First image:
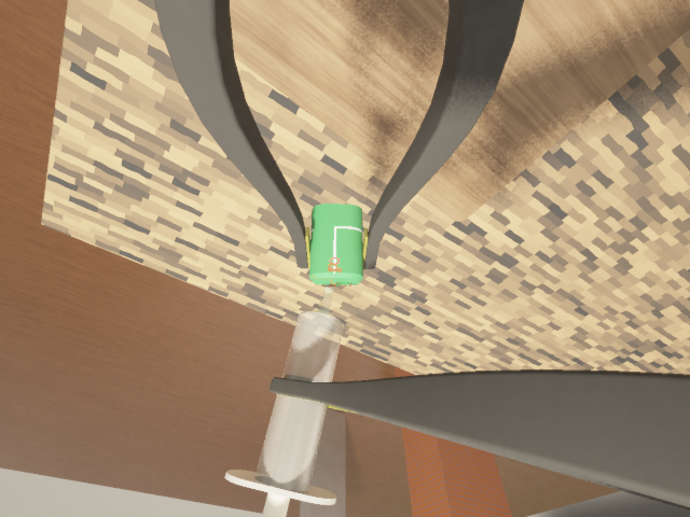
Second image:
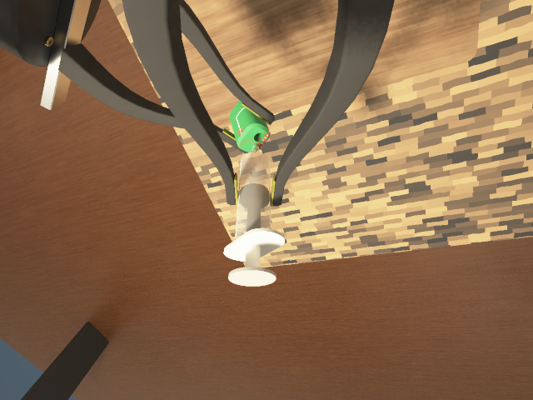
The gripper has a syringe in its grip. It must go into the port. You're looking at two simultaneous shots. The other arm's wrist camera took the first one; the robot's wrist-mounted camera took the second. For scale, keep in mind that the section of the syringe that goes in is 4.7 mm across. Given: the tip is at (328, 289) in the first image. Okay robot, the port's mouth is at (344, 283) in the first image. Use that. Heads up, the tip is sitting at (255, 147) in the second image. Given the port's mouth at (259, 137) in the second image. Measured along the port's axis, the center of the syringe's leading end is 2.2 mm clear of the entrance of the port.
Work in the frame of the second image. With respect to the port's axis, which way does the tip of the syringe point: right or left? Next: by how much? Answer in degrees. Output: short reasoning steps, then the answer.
Tip at (255, 147)
50 mm back along its center line: (253, 215)
If it were straight, that would be at (277, 209)
The difference has a component of 24.5 px left
At about 1.95 px/mm, that's 24.5 / 1.95 = 12.6 mm
Its back end leans asin(12.6 / 50) = 15° that way, so its tip points right
Final answer: 15° right
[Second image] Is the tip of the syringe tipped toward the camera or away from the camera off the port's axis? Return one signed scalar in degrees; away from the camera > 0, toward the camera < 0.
0
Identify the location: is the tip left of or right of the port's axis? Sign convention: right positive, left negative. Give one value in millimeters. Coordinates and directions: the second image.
-4.1
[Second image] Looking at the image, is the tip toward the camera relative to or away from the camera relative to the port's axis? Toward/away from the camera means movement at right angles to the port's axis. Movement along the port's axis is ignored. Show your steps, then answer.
The second image: tip at (255, 147), port at (259, 137)
The first image: tip at (328, 289), port at (344, 283)
Let g be the gap along the axis, d the offset away from the second image's camera, and s the offset to the right in the second image
s ≈ -4.1 mm
In the second image it looks 4.9 mm out along the axis: 0.64 g + 0.77 d + 0.01 s = 4.9
In the first image it looks 2.4 mm out along the axis: 0.97 g + 0.18 d + 0.14 s = 2.4
Solving: g = 2.2 mm, d = 4.6 mm
Final answer: away
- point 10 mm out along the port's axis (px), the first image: (343, 308)
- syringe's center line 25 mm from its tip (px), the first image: (313, 351)
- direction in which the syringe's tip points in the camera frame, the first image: [0.20, -0.88, 0.44]
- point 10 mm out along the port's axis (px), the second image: (263, 147)
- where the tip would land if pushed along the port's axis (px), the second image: (255, 145)
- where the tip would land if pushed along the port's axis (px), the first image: (329, 283)
